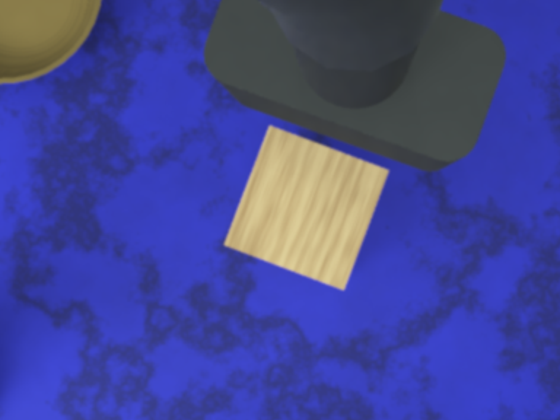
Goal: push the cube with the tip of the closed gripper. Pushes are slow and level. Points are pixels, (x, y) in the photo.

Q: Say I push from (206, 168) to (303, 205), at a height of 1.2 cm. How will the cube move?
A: It slides along with almost no turn.

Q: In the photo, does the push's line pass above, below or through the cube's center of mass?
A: Through it

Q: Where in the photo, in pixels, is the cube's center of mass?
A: (311, 208)

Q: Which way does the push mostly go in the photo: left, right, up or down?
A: right
